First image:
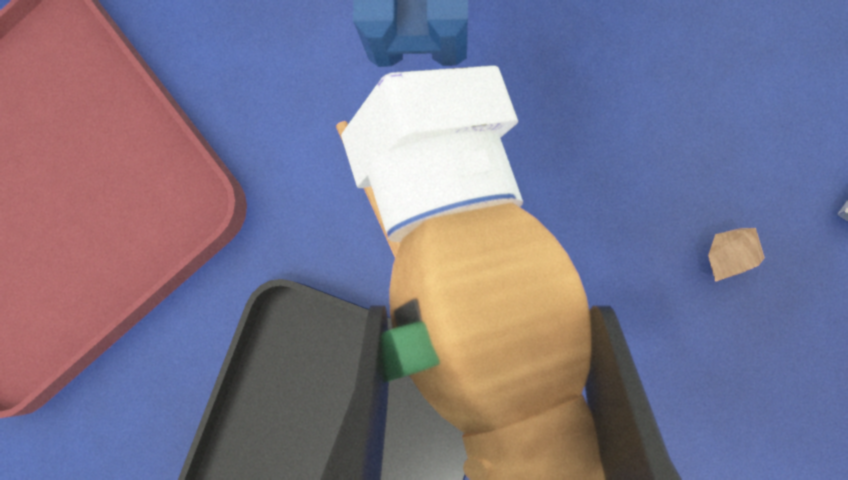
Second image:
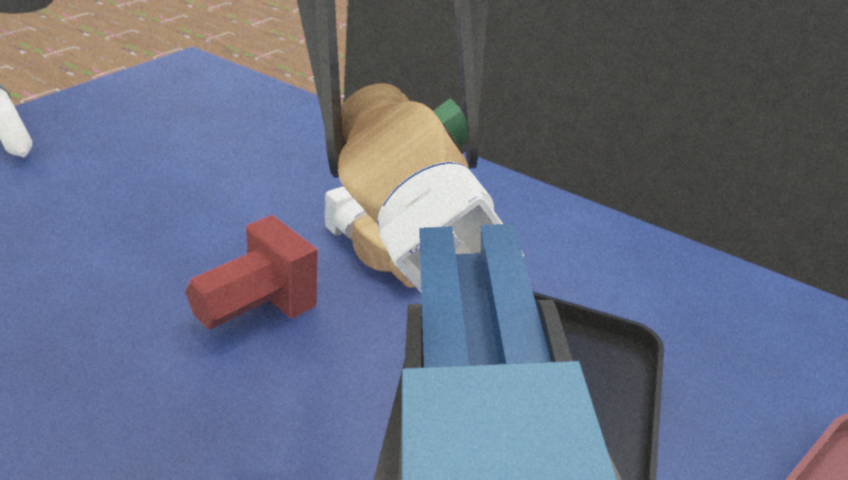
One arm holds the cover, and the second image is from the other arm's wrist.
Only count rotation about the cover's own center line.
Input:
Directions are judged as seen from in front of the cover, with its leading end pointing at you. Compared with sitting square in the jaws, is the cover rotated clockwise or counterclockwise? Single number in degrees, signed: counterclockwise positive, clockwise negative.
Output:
28
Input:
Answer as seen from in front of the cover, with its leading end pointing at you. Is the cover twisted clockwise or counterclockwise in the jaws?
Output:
counterclockwise
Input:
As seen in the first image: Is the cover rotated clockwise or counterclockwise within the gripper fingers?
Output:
clockwise
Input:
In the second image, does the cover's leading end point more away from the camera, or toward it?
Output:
toward
